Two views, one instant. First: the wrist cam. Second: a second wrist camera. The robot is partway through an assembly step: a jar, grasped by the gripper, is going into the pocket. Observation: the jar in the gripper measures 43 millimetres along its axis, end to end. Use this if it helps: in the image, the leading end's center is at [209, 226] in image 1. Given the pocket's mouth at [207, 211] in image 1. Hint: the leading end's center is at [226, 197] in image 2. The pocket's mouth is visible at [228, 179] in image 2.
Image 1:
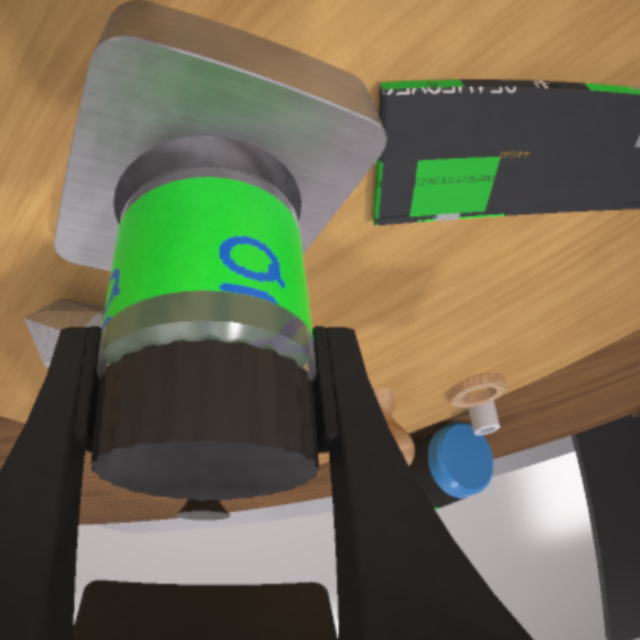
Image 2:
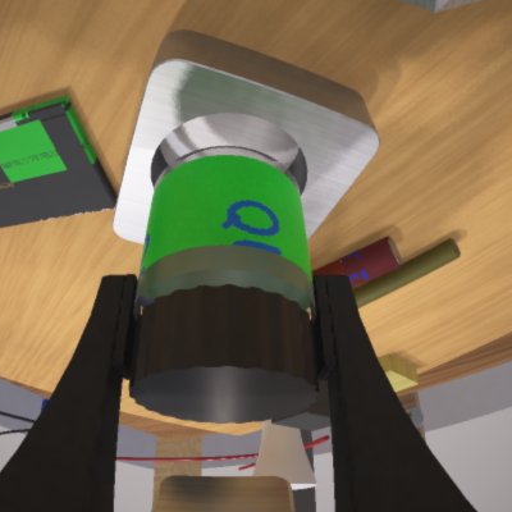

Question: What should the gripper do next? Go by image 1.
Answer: It's lined up and straight, so guide it straight in.
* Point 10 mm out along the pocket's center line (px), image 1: [206, 253]
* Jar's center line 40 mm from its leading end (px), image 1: [205, 452]
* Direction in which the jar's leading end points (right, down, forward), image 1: [0.00, -0.82, 0.57]
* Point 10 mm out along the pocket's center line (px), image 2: [228, 212]
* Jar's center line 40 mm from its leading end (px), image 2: [223, 380]
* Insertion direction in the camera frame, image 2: [0.00, -0.79, 0.61]
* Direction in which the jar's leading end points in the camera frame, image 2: [0.00, -0.80, 0.60]
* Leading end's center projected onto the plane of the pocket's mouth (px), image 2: [227, 182]
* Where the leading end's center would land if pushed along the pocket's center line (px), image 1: [209, 207]
